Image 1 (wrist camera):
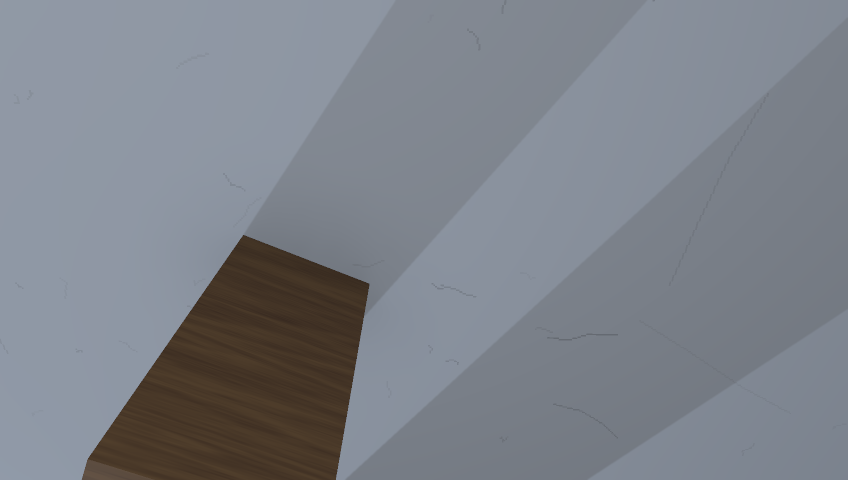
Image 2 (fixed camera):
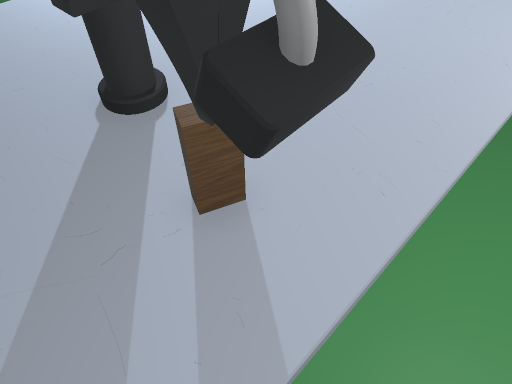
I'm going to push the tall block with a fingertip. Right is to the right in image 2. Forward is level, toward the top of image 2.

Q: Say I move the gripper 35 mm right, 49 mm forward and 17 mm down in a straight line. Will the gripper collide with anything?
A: No
